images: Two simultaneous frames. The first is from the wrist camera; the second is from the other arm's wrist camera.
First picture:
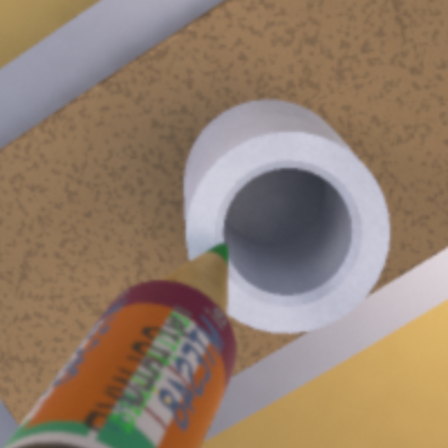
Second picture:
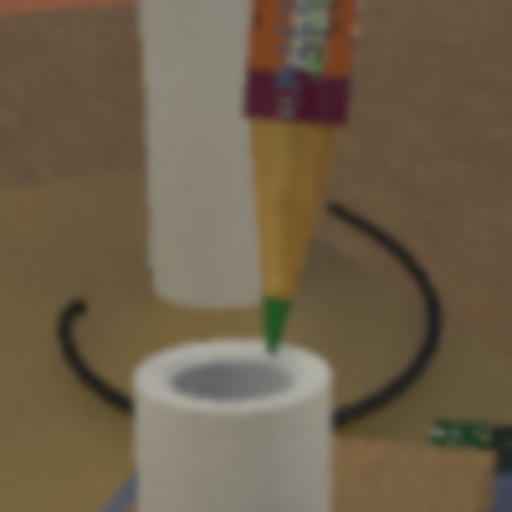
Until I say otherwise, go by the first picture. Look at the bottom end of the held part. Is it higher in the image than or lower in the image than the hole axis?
lower
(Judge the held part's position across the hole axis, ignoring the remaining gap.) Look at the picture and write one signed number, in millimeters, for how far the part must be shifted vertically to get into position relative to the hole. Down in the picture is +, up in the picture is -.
-2.9 mm
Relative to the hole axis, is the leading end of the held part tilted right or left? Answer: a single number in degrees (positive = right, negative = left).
12
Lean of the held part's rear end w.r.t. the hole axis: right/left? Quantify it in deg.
12° left
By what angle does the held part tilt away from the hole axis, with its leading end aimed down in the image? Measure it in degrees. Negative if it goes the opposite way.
-5
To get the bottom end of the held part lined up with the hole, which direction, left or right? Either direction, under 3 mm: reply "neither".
right
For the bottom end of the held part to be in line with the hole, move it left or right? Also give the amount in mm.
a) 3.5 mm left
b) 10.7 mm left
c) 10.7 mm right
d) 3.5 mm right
c
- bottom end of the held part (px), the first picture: [222, 248]
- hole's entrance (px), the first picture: [288, 234]
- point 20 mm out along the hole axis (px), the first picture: [301, 267]
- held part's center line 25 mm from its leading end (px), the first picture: [191, 303]
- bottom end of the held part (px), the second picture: [271, 353]
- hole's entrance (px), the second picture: [232, 374]
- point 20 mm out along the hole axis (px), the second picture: [230, 262]
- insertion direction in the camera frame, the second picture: [0.05, 0.96, 0.28]
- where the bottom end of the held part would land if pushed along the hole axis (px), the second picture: [271, 355]
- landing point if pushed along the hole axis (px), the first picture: [222, 247]
